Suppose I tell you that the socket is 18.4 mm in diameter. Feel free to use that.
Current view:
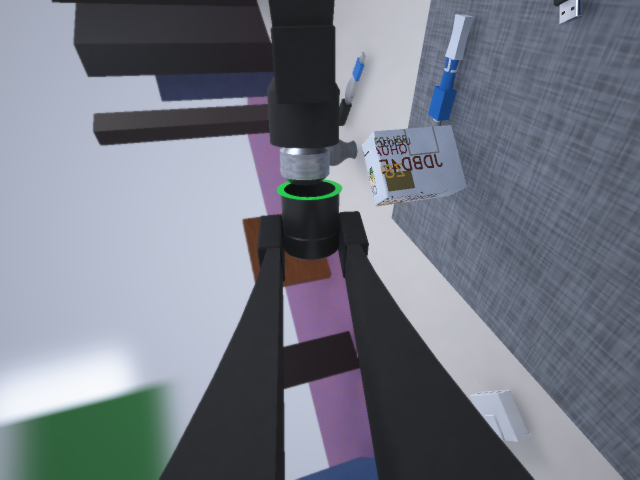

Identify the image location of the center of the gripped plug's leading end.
[305, 180]
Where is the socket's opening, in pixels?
[309, 188]
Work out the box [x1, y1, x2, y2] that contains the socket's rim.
[284, 180, 335, 197]
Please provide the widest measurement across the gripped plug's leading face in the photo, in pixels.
33 px
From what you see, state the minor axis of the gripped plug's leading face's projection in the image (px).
9 px
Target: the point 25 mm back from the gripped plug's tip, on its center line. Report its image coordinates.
[303, 109]
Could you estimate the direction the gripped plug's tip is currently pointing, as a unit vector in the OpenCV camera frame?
[0.00, 0.90, 0.43]
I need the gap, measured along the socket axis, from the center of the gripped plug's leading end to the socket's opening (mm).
1.0 mm
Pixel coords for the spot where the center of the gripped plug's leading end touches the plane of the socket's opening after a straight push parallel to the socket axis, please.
[305, 183]
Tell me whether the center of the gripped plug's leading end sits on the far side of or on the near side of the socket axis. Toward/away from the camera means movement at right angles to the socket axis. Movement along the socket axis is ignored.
far side
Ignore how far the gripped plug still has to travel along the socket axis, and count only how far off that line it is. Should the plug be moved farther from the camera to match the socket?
No
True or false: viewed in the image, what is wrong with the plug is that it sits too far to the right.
False
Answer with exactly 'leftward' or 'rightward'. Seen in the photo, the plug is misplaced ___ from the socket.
leftward
